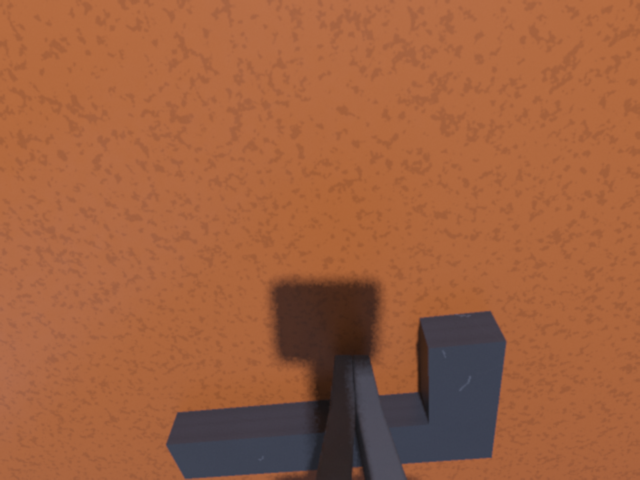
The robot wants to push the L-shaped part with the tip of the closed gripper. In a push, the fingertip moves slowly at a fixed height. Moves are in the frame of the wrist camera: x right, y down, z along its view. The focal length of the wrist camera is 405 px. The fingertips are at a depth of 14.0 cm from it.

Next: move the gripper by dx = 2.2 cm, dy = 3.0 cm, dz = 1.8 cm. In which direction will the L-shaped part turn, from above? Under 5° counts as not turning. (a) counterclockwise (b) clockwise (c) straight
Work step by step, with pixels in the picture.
The push goes from (351, 366) to (403, 429).
In the picture, it goes mostly down.
The center of mass is at (357, 420). Projected to the push's height, it's at (356, 414).
The push's line passes right of the center of mass.
Pushing down, right of the center of mass, turns it clockwise.
Answer: b
